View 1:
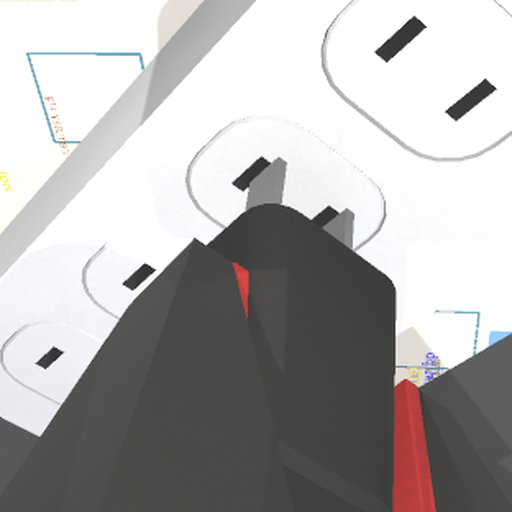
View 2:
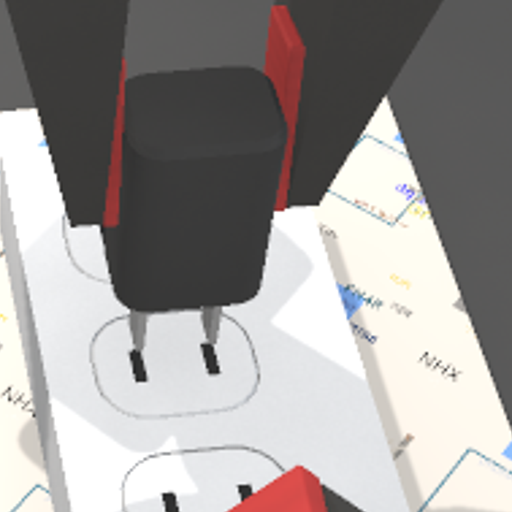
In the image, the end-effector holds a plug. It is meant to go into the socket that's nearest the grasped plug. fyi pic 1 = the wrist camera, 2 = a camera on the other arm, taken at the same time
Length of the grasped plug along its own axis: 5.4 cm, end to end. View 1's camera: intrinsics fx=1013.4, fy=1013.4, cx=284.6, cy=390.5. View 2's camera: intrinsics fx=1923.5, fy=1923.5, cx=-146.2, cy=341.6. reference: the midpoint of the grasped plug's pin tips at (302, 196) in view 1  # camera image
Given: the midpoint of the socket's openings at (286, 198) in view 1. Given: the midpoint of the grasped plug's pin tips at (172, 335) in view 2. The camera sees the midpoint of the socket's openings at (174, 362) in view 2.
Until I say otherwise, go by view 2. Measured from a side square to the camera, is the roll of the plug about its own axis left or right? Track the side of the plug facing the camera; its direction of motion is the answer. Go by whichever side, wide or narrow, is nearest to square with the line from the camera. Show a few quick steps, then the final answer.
Across its tip, its midline runs from (131, 338) to (212, 331)
Square to the camera, that would run from (131, 329) to (213, 340)
So it's rolled about 16° right
Final answer: Right

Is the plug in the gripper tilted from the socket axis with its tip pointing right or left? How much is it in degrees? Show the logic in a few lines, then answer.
Tip at (172, 335)
50 mm back along its center line: (200, 124)
If it were straight, that would be at (203, 135)
The difference has a component of 4.9 px left
At about 6.58 px/mm, that's 4.9 / 6.58 = 0.7 mm
Its tail end leans asin(0.7 / 50) = 1° that way, so its tip points right
Final answer: 1° right

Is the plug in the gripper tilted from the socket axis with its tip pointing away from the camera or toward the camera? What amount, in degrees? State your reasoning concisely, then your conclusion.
If it were straight, the plug would be seen about 38° from end-on
It's seen about 41° from end-on
Its tail end leans 41 - 38 = 3° away from the camera, so its tip points toward the camera
Final answer: 3° toward

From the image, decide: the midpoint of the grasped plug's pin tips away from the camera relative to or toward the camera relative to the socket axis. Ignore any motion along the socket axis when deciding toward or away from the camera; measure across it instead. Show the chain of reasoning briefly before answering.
View 2: tip at (172, 335), socket at (174, 362)
View 1: tip at (302, 196), socket at (286, 198)
Let g be the gap along the axis, d the offset away from view 2's camera, and s the offset to the right in view 2
s ≈ -1.1 mm
In view 2 it looks 4.6 mm out along the axis: 0.61 g + 0.79 d = 4.6
In view 1 it looks -0.7 mm out along the axis: 0.66 g - 0.47 d + 0.58 s = -0.7
Solving: g = 2.6 mm, d = 3.8 mm
Final answer: Away

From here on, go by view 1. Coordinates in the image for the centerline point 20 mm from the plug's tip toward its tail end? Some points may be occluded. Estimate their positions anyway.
(291, 295)

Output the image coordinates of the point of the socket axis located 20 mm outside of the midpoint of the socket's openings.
(269, 298)

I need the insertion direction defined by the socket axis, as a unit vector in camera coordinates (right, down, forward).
[0.11, -0.78, 0.61]

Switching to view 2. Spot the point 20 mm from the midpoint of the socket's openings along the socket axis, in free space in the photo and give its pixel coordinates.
(185, 289)

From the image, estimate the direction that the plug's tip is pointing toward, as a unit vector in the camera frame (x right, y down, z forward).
[0.04, 0.65, 0.76]

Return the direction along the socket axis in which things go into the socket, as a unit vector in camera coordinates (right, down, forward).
[0.04, 0.61, 0.79]

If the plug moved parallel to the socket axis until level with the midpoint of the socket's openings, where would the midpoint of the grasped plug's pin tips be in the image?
(170, 344)

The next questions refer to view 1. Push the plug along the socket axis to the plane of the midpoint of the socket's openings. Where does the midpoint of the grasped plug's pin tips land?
(304, 184)
